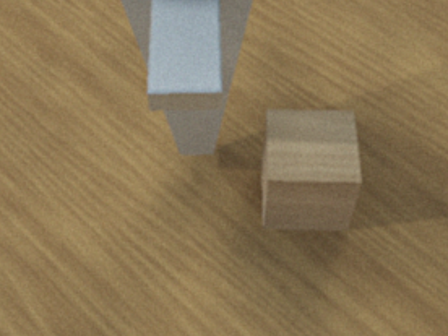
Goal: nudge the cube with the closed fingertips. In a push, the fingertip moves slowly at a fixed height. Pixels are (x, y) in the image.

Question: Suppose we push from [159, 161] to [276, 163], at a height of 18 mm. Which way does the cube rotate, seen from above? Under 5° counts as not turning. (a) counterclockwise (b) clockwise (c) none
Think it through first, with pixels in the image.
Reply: In the image, it goes mostly right.
The center of mass is at [307, 170]. Projected to the push's height, it's at [308, 164].
The push's line passes through the center of mass.
Pushing right, through the center of mass, slides it with almost no turn.
Answer: c
